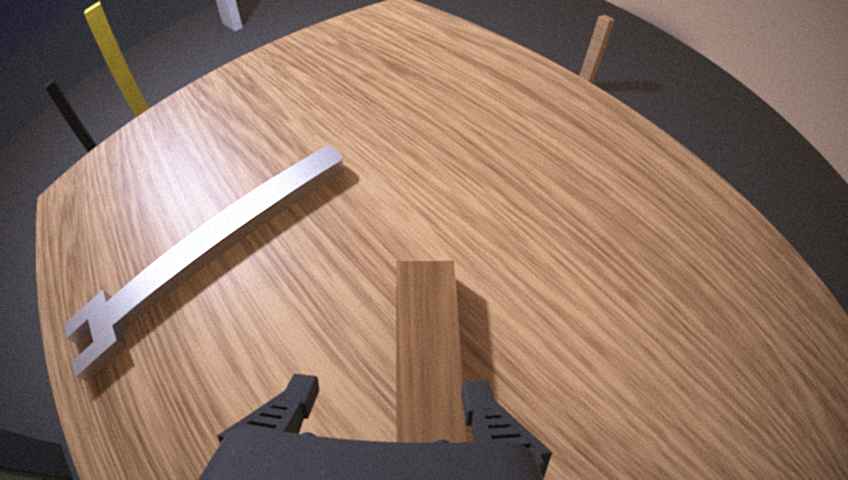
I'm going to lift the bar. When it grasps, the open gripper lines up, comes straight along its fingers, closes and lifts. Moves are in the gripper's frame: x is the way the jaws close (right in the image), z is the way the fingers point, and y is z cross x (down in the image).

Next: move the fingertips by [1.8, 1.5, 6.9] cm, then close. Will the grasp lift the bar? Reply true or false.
true
